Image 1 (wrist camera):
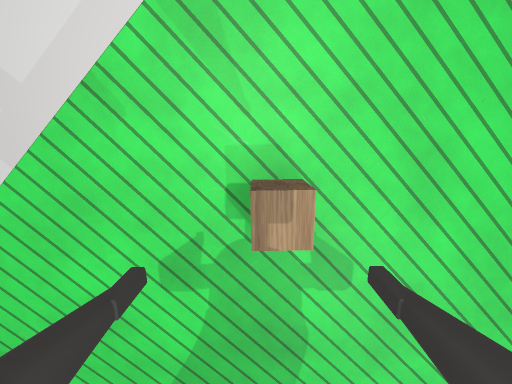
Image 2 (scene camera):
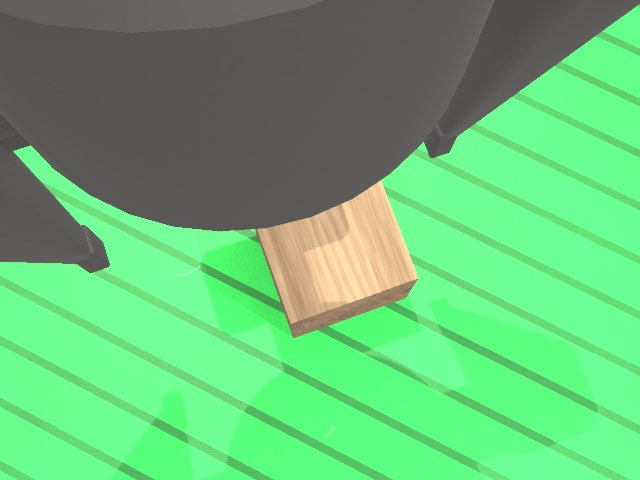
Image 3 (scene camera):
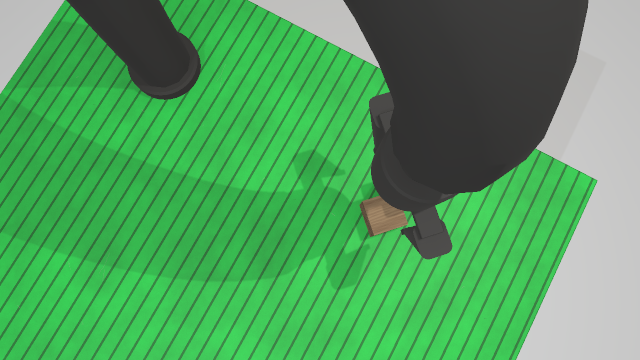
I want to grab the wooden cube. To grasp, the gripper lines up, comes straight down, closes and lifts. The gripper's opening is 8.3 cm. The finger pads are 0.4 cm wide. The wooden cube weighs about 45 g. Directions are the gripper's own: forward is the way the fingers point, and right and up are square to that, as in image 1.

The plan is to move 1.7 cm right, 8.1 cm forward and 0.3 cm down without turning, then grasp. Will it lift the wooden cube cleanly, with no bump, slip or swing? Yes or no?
Yes

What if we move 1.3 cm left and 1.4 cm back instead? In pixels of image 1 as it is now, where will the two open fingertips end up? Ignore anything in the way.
[84, 300] and [347, 299]

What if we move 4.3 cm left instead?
[34, 275] and [254, 274]

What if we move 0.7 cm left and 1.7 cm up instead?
[120, 231] and [351, 230]

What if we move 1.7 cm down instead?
[152, 314] and [362, 313]

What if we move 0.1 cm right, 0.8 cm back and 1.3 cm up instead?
[133, 254] and [387, 253]

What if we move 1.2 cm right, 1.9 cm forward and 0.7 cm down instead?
[193, 263] and [370, 262]

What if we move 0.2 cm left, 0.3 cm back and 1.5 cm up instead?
[131, 242] and [369, 240]
